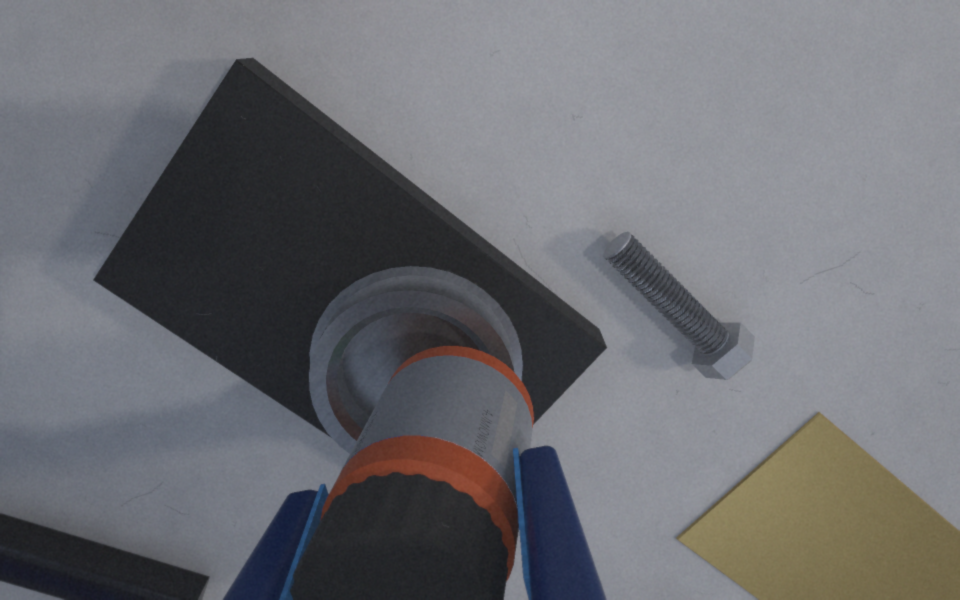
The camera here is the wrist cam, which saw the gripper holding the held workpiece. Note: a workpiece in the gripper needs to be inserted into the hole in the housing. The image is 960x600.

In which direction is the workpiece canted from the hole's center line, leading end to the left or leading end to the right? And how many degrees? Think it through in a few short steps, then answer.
Leading end at [459, 408]
30 mm back along its center line: [428, 504]
If it were straight, that would be at [454, 498]
The difference has a component of 25.1 px to the left
At about 6.04 px/mm, that's 25.1 / 6.04 = 4.2 mm
Its rear end leans asin(4.2 / 30) = 8° that way, so its leading end points to the right
Answer: 8° right
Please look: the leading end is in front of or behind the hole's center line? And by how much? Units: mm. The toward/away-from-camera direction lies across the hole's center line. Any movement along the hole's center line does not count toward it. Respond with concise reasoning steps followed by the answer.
Leading end at [459, 408], hole at [412, 387]
Gap along the axis ≈ 3.8 mm
Pushed straight in, it lands at [460, 399]
Its miss has a component of 6.6 px away from the viewer
Scale that way ≈ 4.24 px/mm
Offset = 6.6 / 4.24 = 1.6 mm
Answer: 1.6 mm behind
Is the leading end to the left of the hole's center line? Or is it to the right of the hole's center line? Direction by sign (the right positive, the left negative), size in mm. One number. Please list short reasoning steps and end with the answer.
Leading end at [459, 408], hole at [412, 387]
Gap along the axis ≈ 3.8 mm
Pushed straight in, it lands at [460, 399]
Its miss has a component of 48.9 px to the right
Scale that way ≈ 4.77 px/mm
Offset = 48.9 / 4.77 = 10.3 mm
Answer: +10.3
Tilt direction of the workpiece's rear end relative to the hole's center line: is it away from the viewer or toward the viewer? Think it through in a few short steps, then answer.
If it were straight, the workpiece would be seen about 29° from end-on
It's seen about 33° from end-on
Its rear end leans 33 - 29 = 4° away from the viewer, so its leading end points toward the viewer
Answer: away
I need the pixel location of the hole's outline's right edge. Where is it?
[488, 396]
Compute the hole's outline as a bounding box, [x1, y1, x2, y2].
[335, 316, 488, 453]
